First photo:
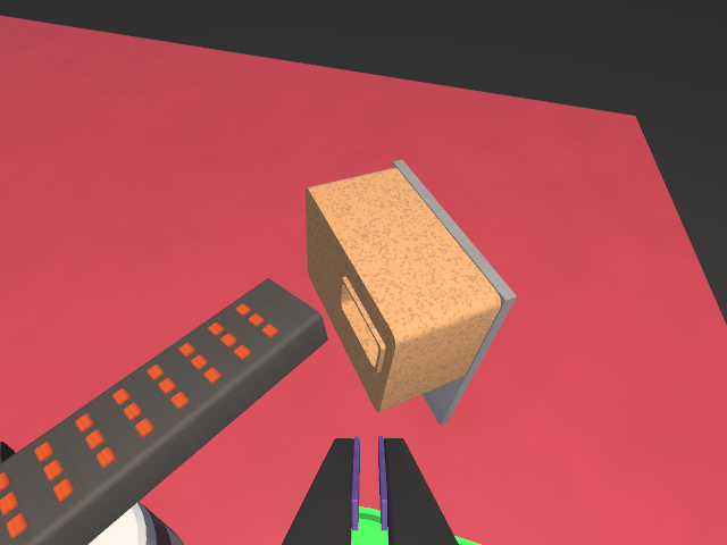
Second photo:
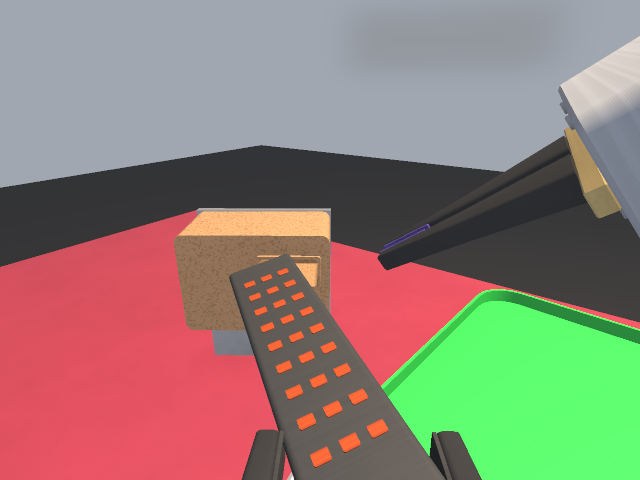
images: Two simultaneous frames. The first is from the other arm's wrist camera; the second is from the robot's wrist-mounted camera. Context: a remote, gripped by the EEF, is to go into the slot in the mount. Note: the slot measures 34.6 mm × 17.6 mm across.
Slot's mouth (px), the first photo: (358, 324)
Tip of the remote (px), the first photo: (296, 308)
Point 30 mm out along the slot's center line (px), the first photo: (288, 349)
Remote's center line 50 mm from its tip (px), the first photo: (185, 394)
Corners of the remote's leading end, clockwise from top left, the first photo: (266, 276), (321, 313), (329, 342), (275, 304)
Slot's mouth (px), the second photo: (288, 273)
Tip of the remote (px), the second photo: (263, 276)
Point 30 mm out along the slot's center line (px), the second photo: (283, 299)
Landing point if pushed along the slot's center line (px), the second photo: (269, 259)
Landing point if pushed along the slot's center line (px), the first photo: (348, 292)
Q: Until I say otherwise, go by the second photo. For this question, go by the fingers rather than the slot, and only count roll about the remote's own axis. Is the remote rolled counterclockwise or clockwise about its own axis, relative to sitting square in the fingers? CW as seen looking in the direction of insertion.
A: Counterclockwise
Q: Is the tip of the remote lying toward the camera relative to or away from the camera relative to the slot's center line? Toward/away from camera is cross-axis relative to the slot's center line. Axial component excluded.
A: Toward
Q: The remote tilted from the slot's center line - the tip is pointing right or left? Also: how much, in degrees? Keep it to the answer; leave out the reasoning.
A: Left, 21°
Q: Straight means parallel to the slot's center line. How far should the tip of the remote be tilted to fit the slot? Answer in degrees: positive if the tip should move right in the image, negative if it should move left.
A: +21°
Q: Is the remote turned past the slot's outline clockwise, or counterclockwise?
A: counterclockwise
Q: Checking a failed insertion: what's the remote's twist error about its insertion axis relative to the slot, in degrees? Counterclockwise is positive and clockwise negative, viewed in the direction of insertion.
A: 13°
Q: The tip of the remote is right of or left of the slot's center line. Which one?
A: Left
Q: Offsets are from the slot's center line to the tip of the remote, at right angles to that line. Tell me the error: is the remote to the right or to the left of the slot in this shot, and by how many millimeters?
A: To the left, 12.9 millimeters
